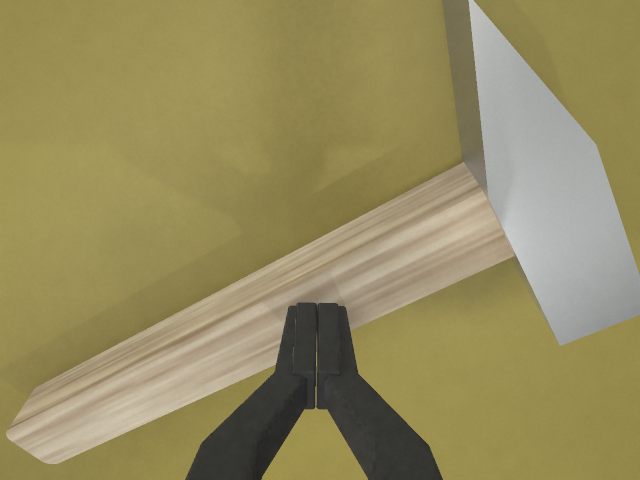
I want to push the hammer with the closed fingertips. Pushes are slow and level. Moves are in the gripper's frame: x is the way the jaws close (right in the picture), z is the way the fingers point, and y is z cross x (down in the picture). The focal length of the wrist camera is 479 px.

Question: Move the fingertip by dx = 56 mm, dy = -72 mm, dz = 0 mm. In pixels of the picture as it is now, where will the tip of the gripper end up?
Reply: [572, 72]

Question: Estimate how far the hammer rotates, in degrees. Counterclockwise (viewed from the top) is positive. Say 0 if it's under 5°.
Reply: -28

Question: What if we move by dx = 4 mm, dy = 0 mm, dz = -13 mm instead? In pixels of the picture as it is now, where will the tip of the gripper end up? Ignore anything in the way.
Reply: [332, 351]

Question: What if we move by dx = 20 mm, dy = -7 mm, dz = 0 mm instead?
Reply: [385, 302]
